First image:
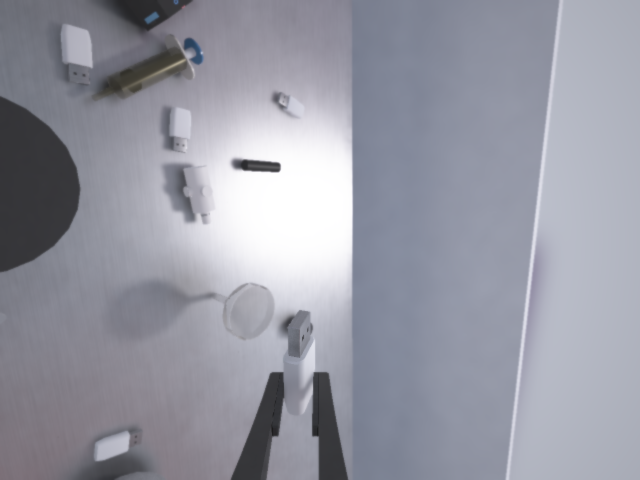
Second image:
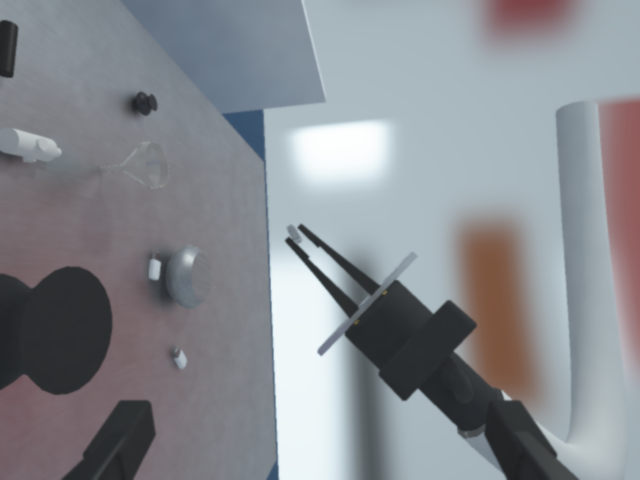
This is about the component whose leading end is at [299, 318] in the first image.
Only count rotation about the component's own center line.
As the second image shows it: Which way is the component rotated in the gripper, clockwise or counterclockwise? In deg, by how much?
16.2° clockwise

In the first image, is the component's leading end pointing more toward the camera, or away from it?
toward
